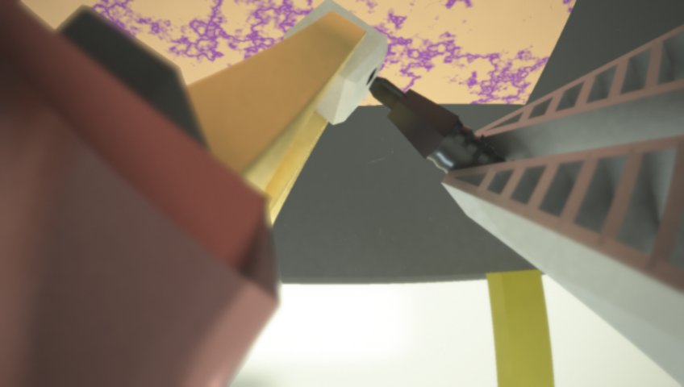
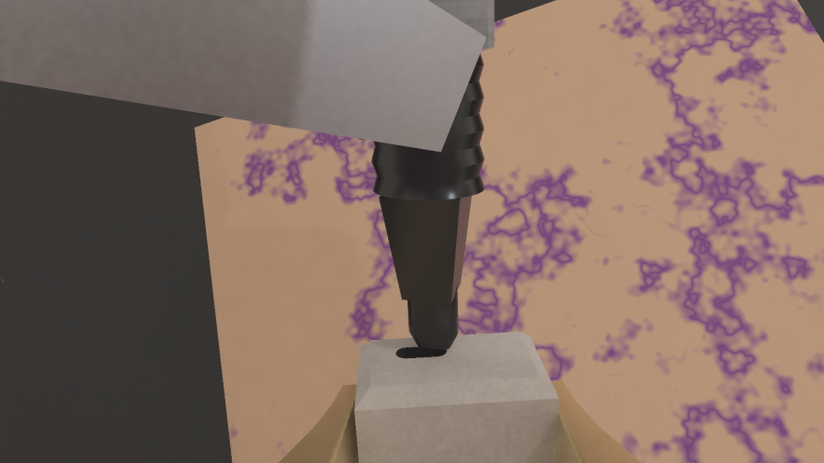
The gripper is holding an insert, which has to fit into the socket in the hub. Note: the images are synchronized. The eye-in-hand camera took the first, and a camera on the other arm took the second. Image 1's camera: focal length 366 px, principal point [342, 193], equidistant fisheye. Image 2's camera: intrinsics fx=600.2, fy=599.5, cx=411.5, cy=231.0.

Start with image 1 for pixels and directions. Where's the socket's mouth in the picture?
[371, 76]
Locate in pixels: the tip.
[372, 82]
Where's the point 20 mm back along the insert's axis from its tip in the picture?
[428, 126]
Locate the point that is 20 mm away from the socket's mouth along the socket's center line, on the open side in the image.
[428, 120]
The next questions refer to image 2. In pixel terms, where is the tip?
[434, 345]
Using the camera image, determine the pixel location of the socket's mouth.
[421, 352]
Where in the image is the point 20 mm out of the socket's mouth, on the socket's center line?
[415, 230]
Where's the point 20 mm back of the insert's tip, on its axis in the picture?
[429, 222]
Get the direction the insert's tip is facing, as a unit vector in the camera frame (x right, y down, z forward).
[0.04, 0.95, 0.32]
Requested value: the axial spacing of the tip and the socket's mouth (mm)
1.1
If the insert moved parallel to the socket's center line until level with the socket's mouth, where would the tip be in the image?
[434, 351]
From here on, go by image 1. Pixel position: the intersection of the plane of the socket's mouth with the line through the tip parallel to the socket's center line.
[369, 80]
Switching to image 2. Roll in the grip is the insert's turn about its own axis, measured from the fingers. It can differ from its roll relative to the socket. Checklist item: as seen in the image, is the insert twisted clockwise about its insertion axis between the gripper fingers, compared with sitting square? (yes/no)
Yes
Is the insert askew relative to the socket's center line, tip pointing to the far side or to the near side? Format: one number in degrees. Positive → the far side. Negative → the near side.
0
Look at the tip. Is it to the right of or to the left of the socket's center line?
right
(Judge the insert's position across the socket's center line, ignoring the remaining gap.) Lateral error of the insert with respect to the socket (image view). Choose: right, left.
Right
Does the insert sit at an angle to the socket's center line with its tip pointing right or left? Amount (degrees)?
0 degrees
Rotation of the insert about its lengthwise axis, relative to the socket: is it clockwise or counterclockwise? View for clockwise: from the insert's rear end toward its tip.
clockwise
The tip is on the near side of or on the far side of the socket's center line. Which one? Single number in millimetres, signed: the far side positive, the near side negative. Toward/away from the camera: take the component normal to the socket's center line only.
0.0
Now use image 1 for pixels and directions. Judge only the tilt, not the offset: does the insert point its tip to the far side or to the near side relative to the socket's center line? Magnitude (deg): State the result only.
0 degrees
